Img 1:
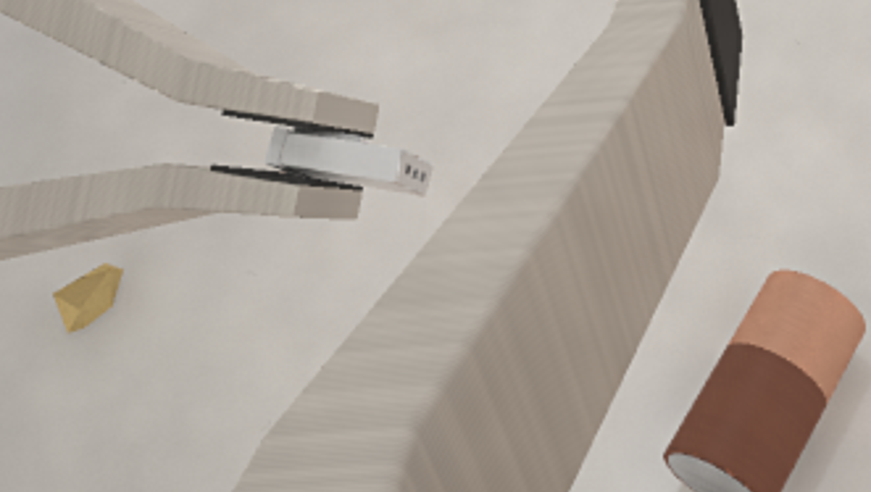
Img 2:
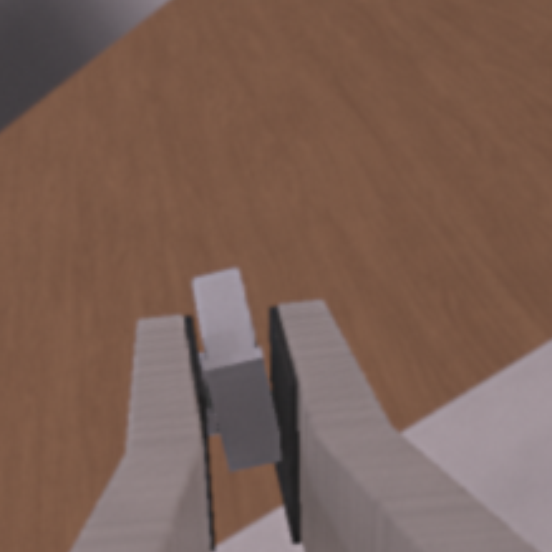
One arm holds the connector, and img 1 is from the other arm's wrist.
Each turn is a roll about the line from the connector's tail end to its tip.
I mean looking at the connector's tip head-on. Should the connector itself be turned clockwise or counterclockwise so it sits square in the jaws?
Counterclockwise

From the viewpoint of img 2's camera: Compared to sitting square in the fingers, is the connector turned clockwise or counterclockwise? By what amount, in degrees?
Counterclockwise, 9°

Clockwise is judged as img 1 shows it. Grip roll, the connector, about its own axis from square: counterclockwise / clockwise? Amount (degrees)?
Clockwise, 9°

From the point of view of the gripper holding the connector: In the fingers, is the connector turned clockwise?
No
